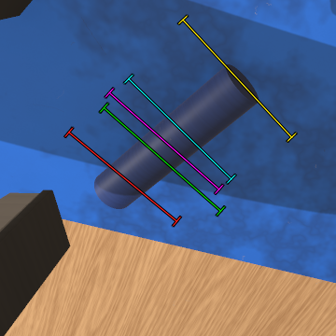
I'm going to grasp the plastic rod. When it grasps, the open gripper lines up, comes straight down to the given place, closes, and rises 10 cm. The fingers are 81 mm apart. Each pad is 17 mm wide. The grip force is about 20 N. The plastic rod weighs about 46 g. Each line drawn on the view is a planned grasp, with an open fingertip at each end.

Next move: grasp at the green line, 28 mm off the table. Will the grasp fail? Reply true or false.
true
